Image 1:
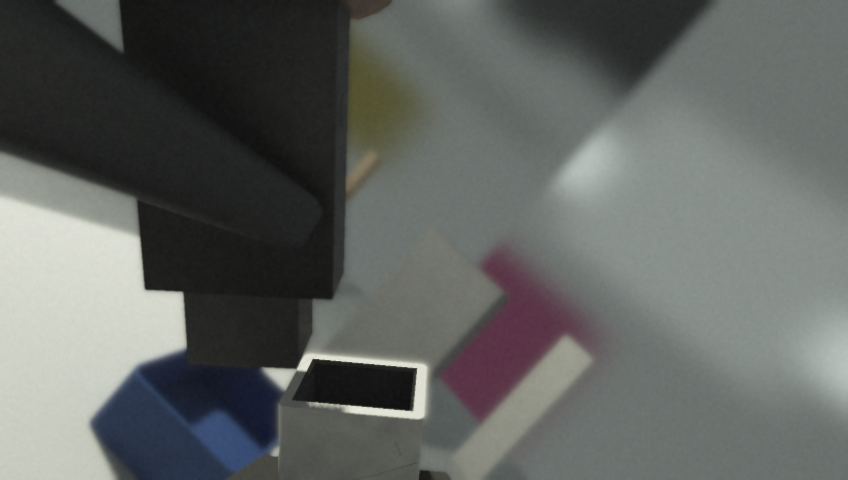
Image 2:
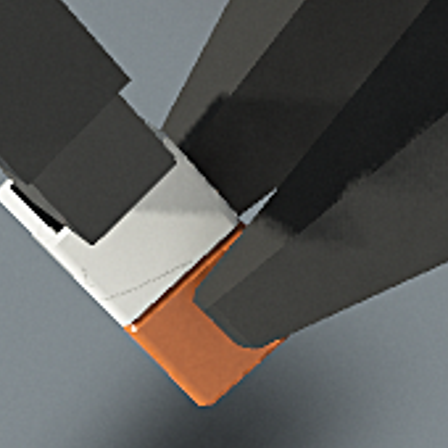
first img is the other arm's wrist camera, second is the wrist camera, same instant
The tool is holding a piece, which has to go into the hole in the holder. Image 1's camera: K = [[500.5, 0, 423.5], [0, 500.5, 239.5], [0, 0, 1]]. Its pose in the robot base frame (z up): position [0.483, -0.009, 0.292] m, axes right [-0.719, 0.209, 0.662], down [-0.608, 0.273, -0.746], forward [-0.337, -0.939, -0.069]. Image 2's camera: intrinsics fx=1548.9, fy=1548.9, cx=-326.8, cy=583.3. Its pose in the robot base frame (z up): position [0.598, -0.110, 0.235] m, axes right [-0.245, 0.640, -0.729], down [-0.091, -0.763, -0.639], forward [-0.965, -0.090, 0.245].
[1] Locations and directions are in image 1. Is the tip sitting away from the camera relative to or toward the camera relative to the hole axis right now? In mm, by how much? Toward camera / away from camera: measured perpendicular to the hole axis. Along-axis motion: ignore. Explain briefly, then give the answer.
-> Image 1: tip at [254, 350], hole at [359, 383]
Image 2: tip at [103, 185], hole at [75, 167]
Let g be the gap along the axis, d the offset away from image 1's camera, and s the offset to the right in image 1
s ≈ -13.8 mm
In image 1 it looks 3.9 mm out along the axis: 0.85 g + 0.52 d + 0.06 s = 3.9
In image 2 it looks 0.7 mm across the axis (right is positive): -0.96 d - 0.29 s = 0.7
Solving: g = 3.5 mm, d = 3.4 mm
So: Away, 3.4 mm

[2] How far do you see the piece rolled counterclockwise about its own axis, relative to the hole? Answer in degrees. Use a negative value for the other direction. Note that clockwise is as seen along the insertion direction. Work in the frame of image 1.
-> +3

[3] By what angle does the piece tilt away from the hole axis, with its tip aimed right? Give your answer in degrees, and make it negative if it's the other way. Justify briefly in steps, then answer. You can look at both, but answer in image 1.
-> Tip at [254, 350]
30 mm back along its center line: [248, 121]
If it were straight, that would be at [252, 121]
The difference has a component of 4.6 px left
At about 8.92 px/mm, that's 4.6 / 8.92 = 0.5 mm
Its tail end leans asin(0.5 / 30) = 1° that way, so its tip points right
So: +1

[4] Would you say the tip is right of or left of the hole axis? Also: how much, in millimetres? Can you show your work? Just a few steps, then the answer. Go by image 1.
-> Tip at [254, 350], hole at [359, 383]
Gap along the axis ≈ 3.4 mm
Pushed straight in, it lands at [254, 373]
Its miss has a component of 104.9 px left
Scale that way ≈ 7.58 px/mm
Offset = 104.9 / 7.58 = 13.8 mm
So: Left, 13.8 mm

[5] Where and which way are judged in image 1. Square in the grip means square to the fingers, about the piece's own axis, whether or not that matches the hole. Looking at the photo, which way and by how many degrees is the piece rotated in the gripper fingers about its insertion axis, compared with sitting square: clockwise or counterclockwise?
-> clockwise, 26°

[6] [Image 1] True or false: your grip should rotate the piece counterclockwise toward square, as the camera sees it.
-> True
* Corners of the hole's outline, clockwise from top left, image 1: [315, 360], [414, 369], [409, 409], [296, 398]
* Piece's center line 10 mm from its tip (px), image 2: [28, 103]
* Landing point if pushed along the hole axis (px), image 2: [128, 211]
